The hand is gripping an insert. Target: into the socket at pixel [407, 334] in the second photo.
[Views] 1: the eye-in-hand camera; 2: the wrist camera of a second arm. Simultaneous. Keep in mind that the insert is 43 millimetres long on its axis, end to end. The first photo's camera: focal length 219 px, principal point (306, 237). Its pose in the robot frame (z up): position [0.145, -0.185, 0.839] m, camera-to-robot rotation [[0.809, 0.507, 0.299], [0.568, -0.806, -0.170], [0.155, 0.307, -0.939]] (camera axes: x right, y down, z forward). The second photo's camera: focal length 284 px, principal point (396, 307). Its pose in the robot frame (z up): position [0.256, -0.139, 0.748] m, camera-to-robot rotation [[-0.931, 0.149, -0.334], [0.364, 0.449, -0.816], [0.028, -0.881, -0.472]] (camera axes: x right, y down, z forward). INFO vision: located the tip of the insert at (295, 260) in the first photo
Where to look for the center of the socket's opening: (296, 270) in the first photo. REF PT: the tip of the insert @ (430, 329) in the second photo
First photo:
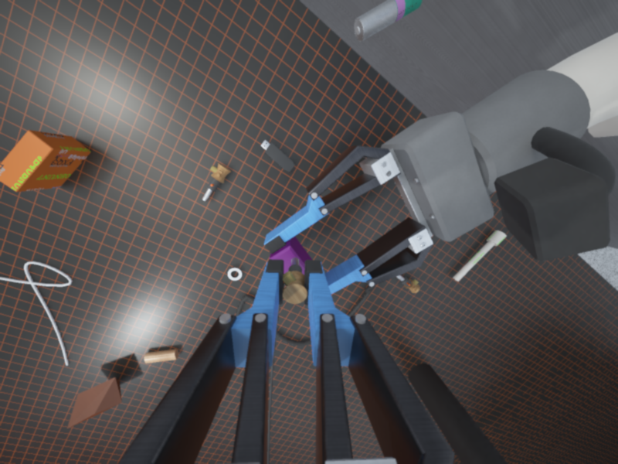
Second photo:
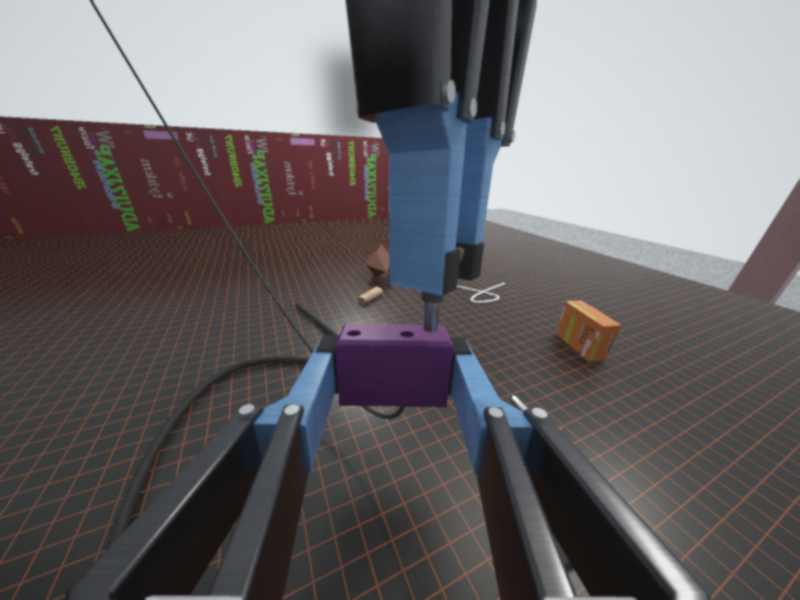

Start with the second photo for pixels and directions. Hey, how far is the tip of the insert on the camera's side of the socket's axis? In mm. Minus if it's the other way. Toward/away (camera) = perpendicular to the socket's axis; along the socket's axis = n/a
5.0

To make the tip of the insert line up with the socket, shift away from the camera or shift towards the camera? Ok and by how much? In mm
5.0 mm away

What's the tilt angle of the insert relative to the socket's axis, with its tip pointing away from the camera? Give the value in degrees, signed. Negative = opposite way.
0

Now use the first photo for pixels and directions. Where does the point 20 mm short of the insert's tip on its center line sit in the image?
(295, 274)

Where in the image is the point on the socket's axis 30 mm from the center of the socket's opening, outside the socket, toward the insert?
(296, 291)

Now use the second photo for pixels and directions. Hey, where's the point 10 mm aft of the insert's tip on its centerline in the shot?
(431, 309)

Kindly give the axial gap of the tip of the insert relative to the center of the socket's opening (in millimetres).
5.3

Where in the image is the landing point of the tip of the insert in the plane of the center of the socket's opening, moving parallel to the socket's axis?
(429, 340)

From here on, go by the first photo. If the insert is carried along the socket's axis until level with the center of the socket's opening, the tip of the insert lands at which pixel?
(295, 257)
